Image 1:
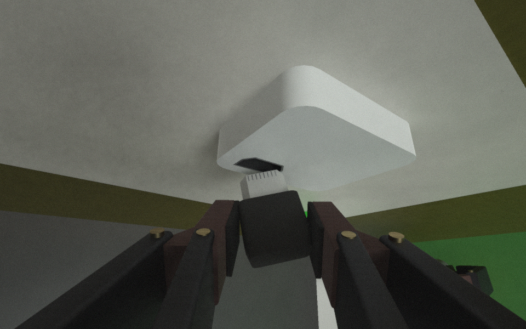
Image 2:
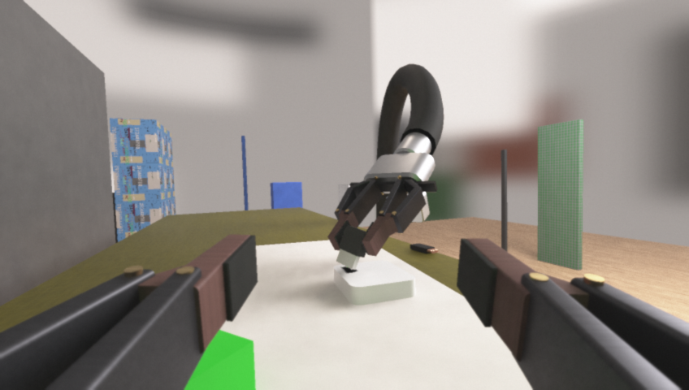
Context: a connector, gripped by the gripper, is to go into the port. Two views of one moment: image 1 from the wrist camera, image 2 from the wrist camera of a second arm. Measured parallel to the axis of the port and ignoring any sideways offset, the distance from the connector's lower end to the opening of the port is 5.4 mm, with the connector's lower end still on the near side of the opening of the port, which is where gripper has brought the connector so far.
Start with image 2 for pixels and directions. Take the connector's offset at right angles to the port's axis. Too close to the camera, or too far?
Too close.
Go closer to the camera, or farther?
Farther.
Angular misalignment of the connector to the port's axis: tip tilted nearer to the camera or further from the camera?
nearer
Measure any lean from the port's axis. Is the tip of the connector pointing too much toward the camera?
Yes
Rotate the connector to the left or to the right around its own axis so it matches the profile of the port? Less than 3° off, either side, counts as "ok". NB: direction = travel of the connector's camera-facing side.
left
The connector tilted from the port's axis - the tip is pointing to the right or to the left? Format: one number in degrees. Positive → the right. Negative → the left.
-21
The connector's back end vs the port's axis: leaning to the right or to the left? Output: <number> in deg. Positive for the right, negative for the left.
21
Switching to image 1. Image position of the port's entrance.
x=261, y=166
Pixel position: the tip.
x=261, y=179
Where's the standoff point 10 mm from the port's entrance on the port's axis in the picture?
x=261, y=184
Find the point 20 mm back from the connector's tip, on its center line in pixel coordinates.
x=270, y=212
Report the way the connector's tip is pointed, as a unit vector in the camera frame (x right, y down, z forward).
[-0.20, -0.74, 0.65]
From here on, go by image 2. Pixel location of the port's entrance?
x=349, y=269
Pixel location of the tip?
x=346, y=265
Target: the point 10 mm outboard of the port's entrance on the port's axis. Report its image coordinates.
x=349, y=260
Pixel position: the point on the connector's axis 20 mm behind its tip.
x=352, y=248
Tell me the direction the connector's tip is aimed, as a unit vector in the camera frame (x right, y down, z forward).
[-0.34, 0.94, -0.06]
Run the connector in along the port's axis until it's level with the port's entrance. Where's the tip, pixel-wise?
x=346, y=270
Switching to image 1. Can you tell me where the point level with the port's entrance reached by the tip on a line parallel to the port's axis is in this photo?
x=261, y=169
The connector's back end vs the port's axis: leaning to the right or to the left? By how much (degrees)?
13° right
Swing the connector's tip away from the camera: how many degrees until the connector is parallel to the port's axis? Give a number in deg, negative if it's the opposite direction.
-18
